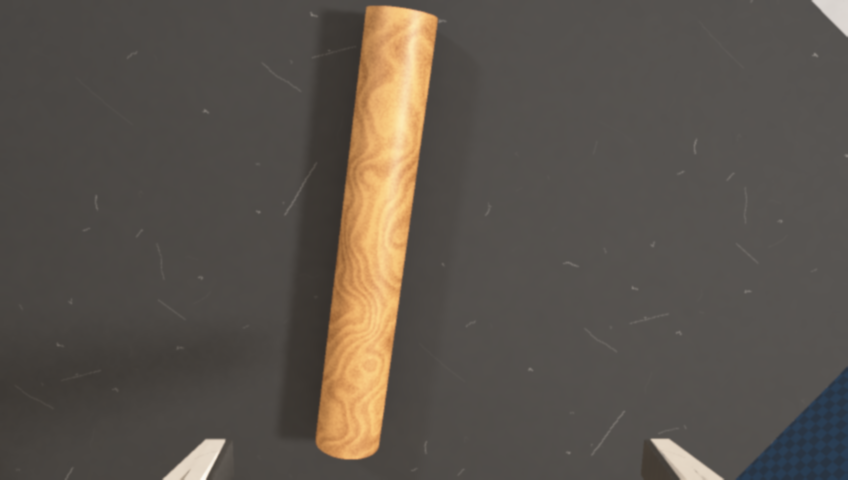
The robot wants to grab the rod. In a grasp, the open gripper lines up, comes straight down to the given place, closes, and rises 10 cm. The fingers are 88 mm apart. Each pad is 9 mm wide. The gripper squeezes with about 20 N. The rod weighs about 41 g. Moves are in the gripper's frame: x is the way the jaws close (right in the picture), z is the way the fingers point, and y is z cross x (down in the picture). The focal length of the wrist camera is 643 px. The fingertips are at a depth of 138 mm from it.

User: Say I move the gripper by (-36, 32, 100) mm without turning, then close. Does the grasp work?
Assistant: Yes.
